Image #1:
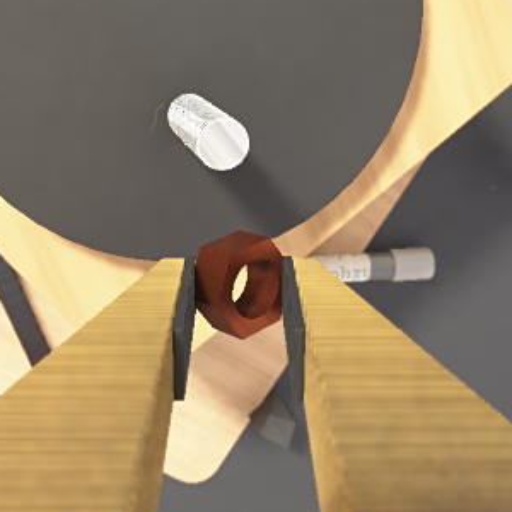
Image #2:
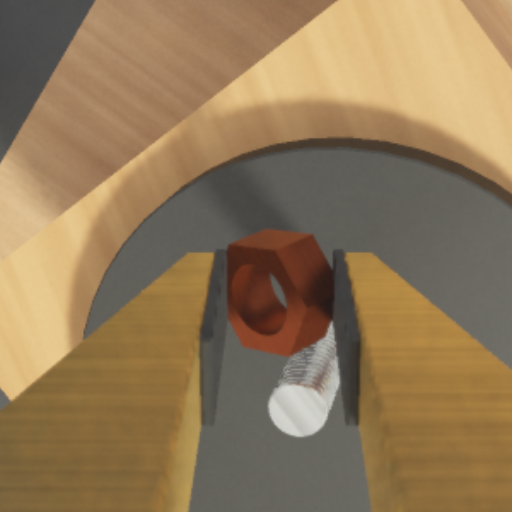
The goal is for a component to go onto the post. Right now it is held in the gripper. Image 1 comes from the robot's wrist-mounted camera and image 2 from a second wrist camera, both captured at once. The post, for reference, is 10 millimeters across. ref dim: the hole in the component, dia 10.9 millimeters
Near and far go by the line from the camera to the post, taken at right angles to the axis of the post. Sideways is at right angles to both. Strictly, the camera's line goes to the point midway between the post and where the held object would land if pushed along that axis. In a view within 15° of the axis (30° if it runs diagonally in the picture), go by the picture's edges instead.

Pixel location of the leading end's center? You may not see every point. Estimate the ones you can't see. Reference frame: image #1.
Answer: (224, 278)
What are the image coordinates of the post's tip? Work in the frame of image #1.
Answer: (223, 144)
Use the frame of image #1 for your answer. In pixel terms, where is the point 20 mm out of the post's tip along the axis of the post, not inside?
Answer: (249, 166)
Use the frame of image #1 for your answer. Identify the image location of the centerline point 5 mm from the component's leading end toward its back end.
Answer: (243, 284)
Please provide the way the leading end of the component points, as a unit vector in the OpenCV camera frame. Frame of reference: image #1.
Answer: [-0.66, -0.15, 0.73]
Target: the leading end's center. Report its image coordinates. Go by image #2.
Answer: (296, 282)
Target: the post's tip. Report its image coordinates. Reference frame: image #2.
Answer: (296, 410)
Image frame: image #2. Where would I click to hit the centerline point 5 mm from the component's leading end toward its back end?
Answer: (274, 292)
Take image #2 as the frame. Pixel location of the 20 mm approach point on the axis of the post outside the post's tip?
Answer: (268, 477)
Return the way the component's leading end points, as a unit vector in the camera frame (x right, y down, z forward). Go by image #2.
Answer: [0.66, -0.24, 0.71]
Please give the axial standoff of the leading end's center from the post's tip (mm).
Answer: 4.4 mm
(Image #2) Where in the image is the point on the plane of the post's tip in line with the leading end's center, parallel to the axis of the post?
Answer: (302, 271)
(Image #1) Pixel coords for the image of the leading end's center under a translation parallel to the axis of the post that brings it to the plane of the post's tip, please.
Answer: (220, 271)
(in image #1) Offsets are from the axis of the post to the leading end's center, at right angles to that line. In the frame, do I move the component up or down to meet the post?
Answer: up
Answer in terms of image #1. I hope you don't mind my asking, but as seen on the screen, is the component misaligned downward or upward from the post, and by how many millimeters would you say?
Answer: Downward, 24.0 mm
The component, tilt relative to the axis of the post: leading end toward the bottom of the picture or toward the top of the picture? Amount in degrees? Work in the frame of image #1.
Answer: down, 2 degrees
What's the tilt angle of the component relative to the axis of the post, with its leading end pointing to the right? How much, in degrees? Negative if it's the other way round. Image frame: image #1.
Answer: -29
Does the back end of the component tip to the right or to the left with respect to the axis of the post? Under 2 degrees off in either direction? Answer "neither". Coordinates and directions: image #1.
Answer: right
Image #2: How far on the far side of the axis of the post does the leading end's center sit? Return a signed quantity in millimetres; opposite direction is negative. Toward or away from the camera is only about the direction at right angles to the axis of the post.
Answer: -22.3
